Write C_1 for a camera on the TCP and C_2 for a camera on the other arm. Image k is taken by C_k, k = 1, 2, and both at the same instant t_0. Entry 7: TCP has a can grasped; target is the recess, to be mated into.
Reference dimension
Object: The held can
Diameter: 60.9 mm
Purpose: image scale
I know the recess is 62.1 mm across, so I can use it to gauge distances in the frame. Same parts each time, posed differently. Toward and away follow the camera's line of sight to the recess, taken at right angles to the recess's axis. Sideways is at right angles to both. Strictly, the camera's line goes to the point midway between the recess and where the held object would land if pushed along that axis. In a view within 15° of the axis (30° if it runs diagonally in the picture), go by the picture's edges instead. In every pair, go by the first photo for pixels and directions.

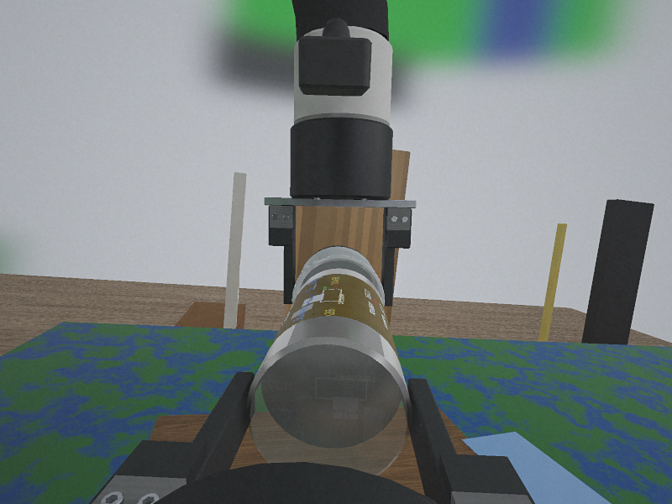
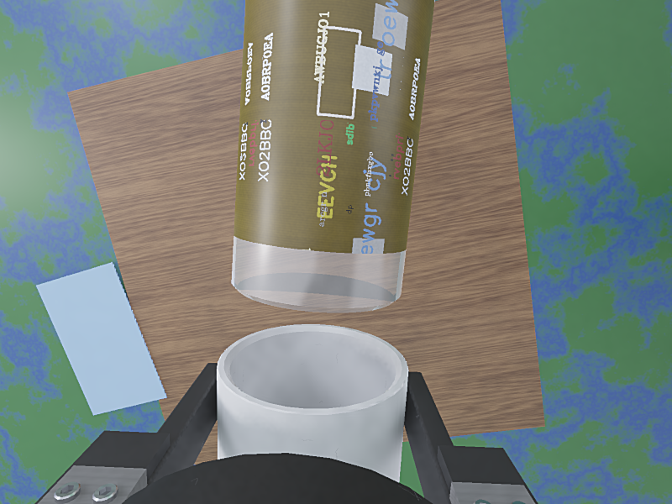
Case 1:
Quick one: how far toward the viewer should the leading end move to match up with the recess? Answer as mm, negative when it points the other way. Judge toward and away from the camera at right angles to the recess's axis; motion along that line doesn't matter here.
-0.3
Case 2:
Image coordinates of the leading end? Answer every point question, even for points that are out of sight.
[338, 311]
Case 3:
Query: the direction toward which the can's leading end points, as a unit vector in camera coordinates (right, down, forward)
[0.04, -0.16, 0.99]

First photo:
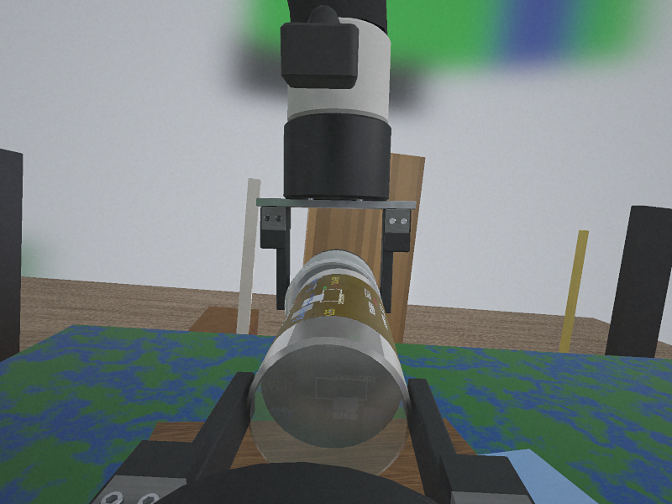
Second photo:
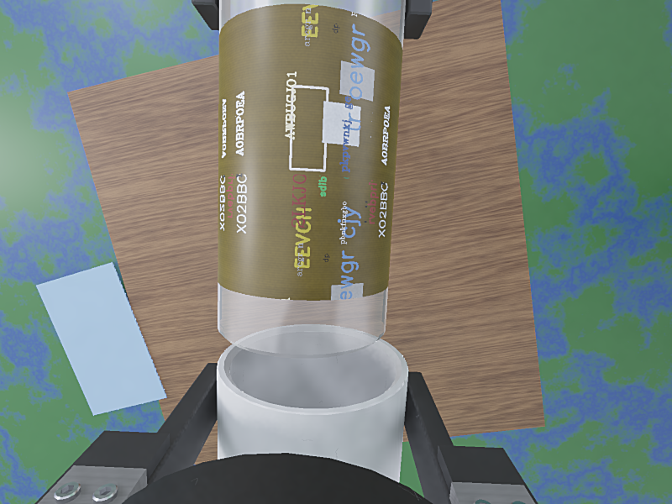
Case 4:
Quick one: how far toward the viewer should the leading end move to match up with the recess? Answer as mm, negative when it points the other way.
-1.3
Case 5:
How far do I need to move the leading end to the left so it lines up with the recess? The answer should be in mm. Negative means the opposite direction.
+4.4
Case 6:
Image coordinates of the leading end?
[338, 311]
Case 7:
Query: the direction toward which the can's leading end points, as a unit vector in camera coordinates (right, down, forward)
[0.04, -0.16, 0.99]

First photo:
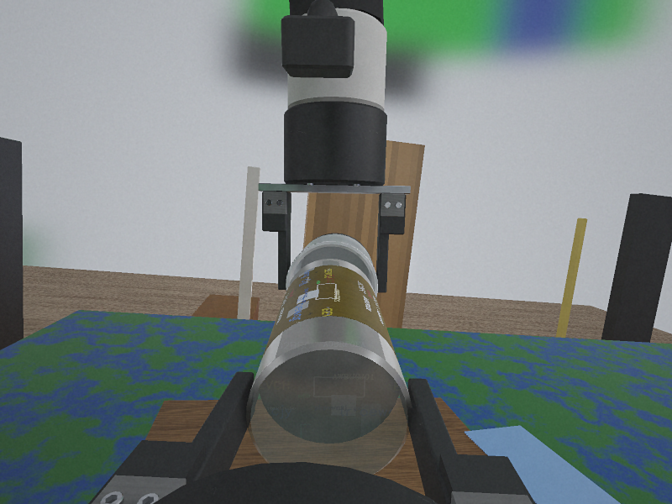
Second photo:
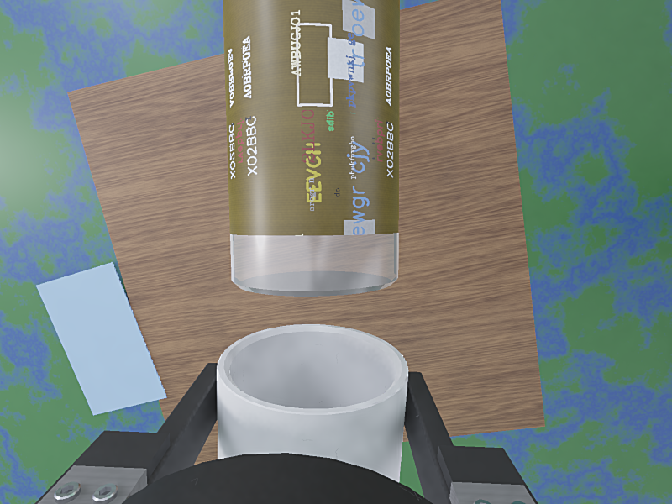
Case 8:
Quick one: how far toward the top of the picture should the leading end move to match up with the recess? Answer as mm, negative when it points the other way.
+2.7
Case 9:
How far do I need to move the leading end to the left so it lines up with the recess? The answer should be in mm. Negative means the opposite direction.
+0.5
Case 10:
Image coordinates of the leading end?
[330, 301]
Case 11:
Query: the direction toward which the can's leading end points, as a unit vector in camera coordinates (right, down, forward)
[-0.01, -0.23, 0.97]

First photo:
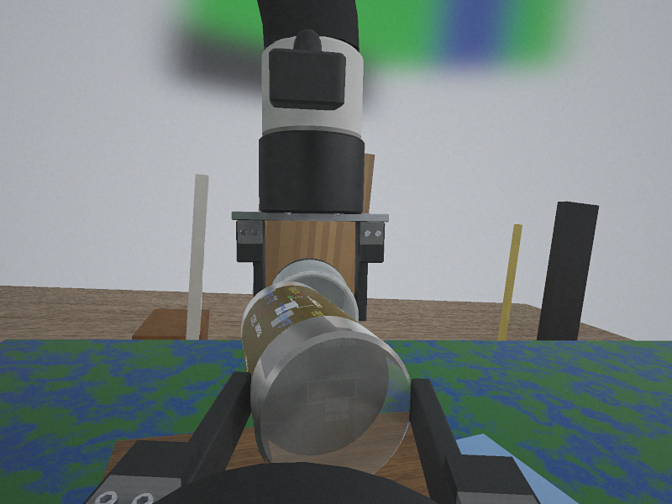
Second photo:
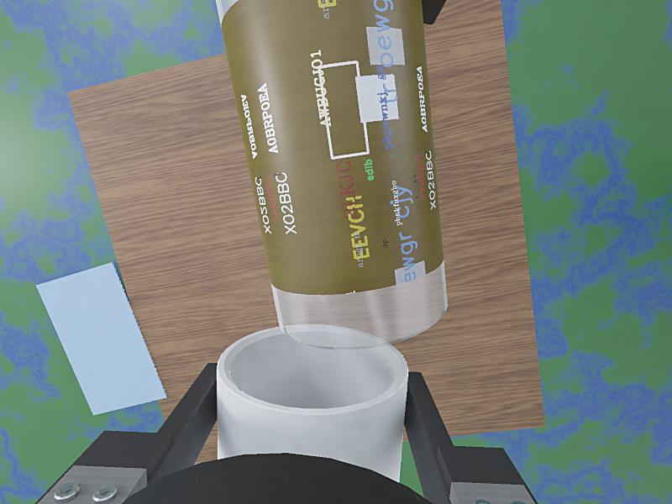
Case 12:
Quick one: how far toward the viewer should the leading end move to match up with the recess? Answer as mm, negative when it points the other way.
-1.6
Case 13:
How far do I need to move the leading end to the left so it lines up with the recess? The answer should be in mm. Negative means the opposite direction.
-17.0
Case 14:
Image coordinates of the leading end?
[287, 325]
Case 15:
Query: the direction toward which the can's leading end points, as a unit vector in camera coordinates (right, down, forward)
[-0.29, -0.08, 0.95]

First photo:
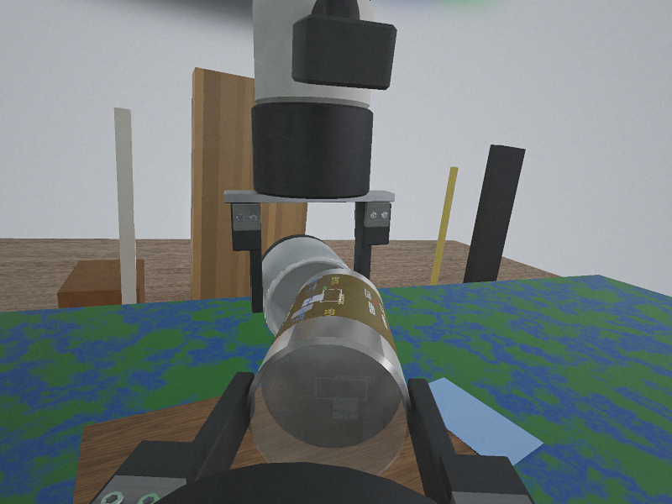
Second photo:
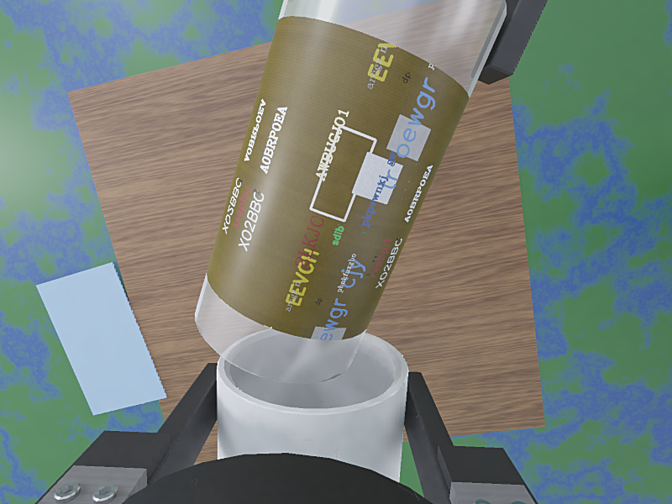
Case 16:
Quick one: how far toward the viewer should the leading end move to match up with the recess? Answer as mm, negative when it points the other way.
+8.0
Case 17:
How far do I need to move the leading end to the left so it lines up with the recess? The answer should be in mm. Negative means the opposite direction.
+12.2
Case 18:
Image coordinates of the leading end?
[338, 311]
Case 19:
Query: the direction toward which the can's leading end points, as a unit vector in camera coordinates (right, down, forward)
[0.04, -0.16, 0.99]

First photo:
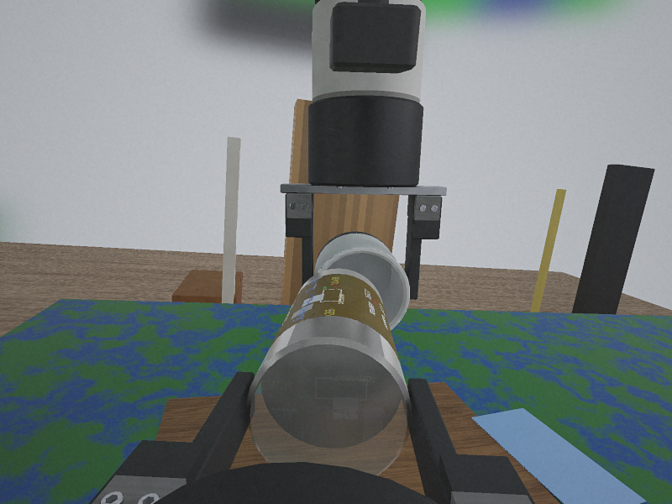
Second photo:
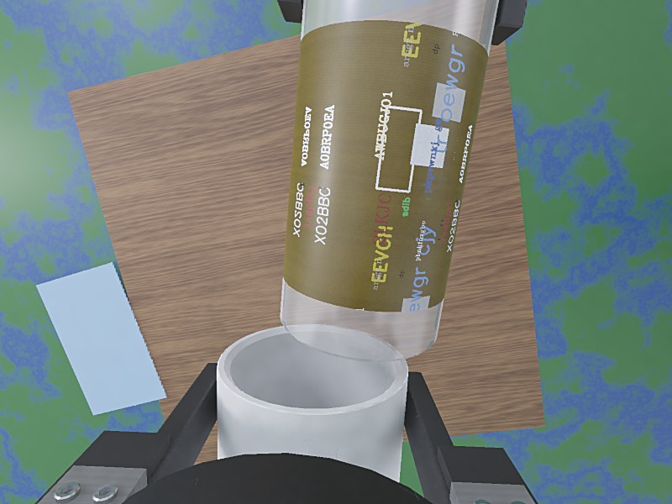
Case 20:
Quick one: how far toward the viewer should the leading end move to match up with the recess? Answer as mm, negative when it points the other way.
+4.3
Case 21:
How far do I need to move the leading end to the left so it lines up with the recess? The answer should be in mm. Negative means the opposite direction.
-17.2
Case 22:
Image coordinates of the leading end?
[338, 311]
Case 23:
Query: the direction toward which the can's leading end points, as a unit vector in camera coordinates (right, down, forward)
[0.04, -0.16, 0.99]
